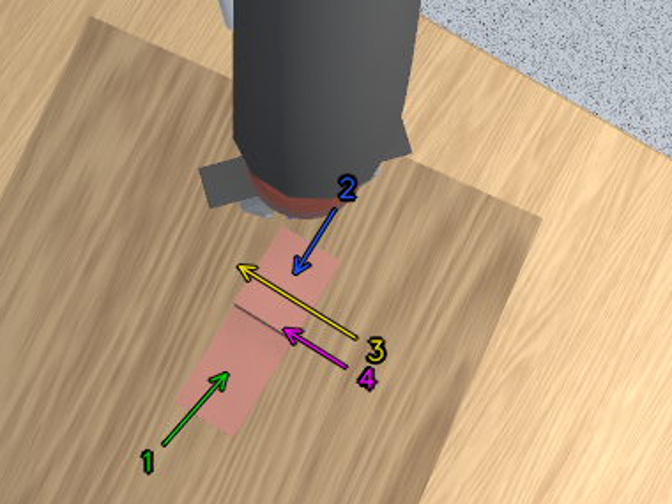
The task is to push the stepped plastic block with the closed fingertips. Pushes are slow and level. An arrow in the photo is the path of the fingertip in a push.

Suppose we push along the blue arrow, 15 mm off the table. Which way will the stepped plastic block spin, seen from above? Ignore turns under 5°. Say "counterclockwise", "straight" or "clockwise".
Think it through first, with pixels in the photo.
The push goes from (334, 209) to (295, 273).
In the photo, it goes mostly down.
The center of mass is at (266, 318).
The push's line passes through the center of mass.
Pushing down, through the center of mass, slides it with almost no turn.
Answer: straight
